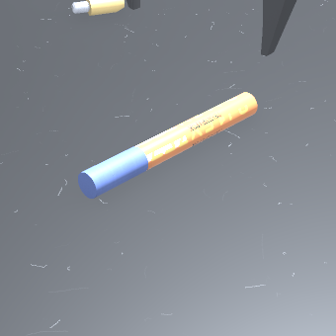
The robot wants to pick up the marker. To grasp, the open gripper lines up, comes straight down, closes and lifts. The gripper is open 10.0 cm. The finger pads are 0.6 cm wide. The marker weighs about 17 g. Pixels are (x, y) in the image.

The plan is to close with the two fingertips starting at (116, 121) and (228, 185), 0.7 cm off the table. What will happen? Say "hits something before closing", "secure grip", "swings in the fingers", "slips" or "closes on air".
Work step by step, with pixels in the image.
Way in: clear.
The fingers overlap it by 0.9 cm from their tips.
Width at the pads: 1.6 cm
Once gripped, the pads press on it head-on.
Weight: about 17 g
Center of mass: (174, 141), 0.9 cm horizontally from the middle of where it's gripped
The pads can hold that.
Answer: secure grip
